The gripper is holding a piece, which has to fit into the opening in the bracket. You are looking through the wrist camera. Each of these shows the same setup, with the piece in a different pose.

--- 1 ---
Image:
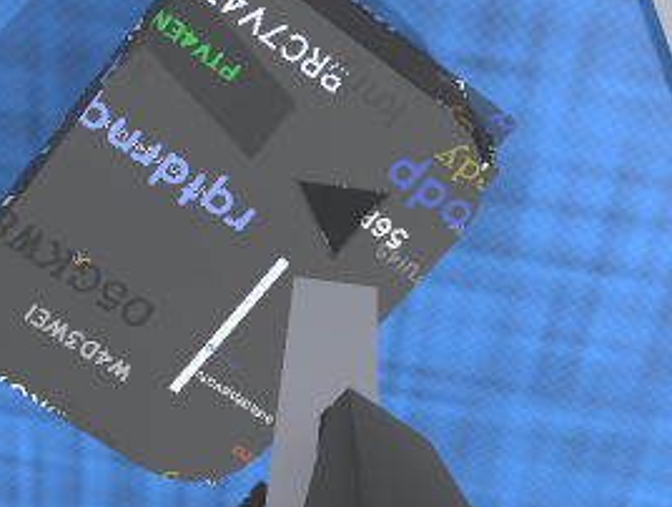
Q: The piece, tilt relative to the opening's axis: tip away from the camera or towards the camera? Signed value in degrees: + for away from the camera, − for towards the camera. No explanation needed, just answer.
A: 0
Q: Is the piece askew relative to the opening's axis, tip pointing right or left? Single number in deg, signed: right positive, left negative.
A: 0
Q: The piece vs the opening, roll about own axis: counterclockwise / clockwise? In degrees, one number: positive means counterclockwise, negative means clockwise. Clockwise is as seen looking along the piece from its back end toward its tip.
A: 0
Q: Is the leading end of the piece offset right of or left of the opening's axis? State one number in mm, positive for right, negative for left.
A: 0.0
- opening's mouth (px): (339, 211)
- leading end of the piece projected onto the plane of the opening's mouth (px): (339, 211)

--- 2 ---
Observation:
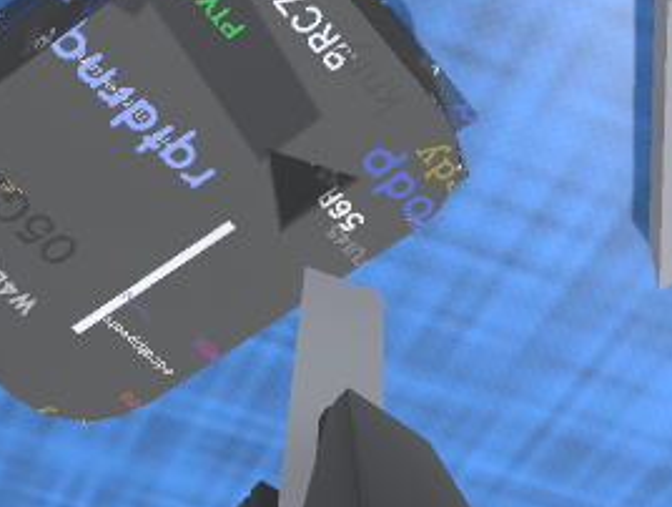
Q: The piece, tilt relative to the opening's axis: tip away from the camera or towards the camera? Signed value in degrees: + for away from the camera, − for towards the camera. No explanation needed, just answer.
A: +10
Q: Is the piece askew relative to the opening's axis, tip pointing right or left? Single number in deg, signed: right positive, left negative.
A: +6
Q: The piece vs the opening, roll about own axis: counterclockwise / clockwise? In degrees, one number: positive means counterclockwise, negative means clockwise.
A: +2
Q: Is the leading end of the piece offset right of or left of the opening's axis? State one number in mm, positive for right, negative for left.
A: +2.4
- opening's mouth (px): (302, 187)
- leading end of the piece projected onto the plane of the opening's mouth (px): (320, 206)

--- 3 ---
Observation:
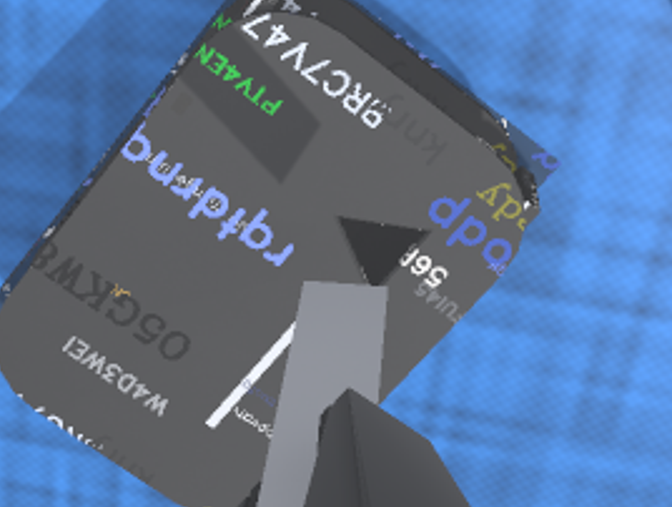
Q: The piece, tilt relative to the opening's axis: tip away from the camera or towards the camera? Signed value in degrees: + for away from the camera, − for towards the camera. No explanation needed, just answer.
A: -1
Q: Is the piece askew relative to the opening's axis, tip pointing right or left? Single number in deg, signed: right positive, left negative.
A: 0
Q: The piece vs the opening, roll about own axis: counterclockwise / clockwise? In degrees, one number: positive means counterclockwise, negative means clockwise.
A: +5
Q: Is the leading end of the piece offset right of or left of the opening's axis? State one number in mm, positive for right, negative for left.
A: -4.1
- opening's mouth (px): (378, 248)
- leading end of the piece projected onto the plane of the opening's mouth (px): (355, 227)

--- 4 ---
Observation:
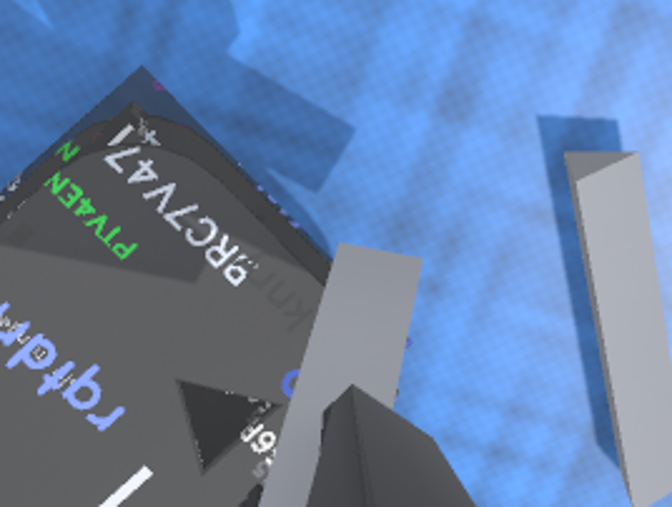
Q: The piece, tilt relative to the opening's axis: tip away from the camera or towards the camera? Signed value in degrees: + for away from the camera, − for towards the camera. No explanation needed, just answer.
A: -12
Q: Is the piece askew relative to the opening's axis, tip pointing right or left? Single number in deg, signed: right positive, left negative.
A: +18
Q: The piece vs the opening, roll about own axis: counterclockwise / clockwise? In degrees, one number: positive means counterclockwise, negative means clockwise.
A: +11
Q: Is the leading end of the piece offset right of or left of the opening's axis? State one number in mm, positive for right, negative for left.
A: +26.3
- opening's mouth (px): (219, 420)
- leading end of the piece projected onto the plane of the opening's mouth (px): (374, 262)

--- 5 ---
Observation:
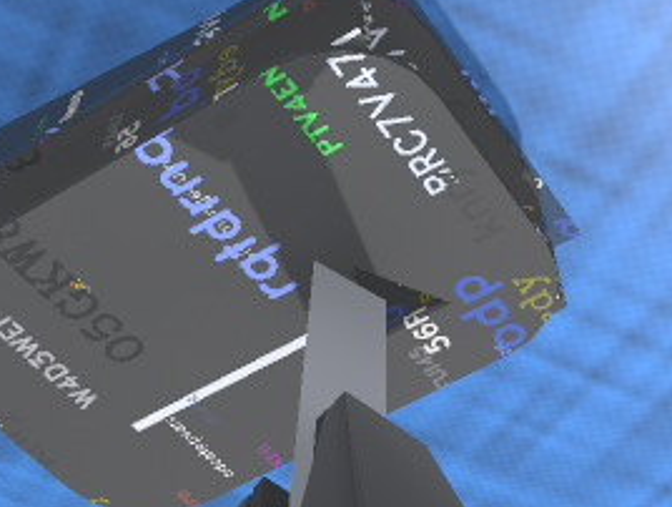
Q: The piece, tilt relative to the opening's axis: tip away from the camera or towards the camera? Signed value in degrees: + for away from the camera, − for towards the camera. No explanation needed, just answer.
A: +11
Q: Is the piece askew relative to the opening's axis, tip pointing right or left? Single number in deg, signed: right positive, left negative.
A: +2
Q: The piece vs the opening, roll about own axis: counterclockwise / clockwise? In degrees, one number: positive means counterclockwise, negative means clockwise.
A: -6
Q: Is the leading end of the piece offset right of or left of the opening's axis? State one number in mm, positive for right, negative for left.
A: -7.2
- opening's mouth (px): (387, 307)
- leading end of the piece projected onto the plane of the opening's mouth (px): (337, 291)

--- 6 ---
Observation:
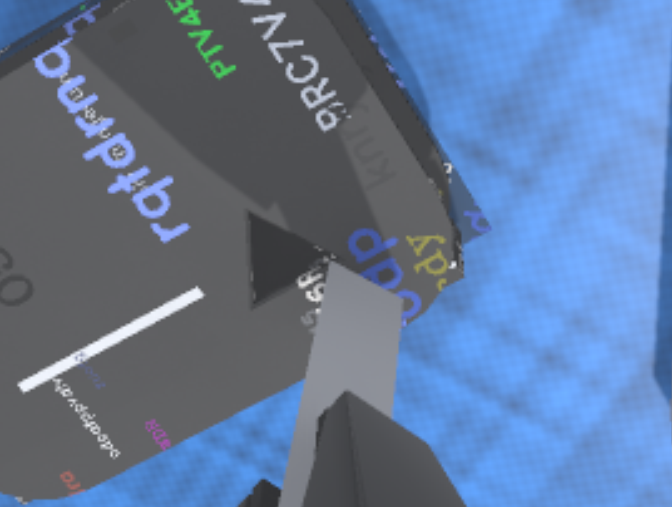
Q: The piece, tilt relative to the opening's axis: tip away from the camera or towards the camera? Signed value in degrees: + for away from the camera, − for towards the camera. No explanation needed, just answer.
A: -2
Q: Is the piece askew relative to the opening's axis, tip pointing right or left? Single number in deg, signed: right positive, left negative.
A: +2
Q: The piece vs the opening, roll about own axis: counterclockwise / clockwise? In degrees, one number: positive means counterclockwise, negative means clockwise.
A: -1
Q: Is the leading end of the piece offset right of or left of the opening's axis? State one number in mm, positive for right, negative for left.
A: +11.3
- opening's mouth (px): (280, 260)
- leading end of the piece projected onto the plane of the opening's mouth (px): (355, 288)

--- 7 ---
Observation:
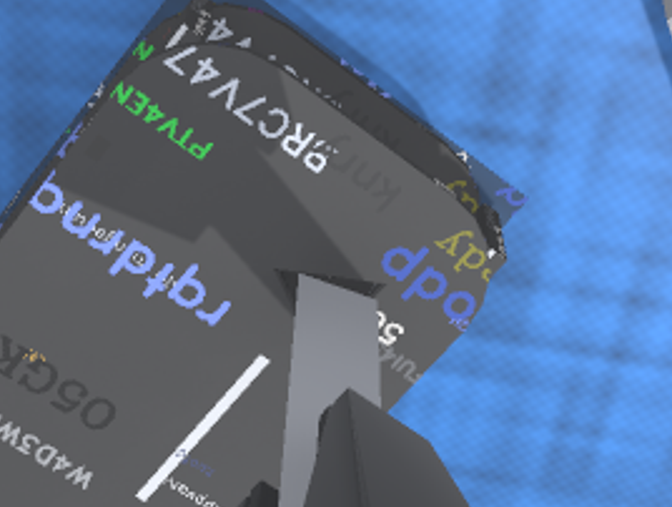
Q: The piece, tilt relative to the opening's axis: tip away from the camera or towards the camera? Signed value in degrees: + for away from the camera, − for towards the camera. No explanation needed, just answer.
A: +1
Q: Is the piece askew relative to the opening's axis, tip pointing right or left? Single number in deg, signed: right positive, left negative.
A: -1
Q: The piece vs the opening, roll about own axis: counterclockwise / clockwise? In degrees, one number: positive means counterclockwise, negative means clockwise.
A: -13
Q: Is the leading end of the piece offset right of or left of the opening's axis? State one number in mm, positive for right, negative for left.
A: +0.5
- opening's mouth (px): (326, 304)
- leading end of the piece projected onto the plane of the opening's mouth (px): (330, 301)
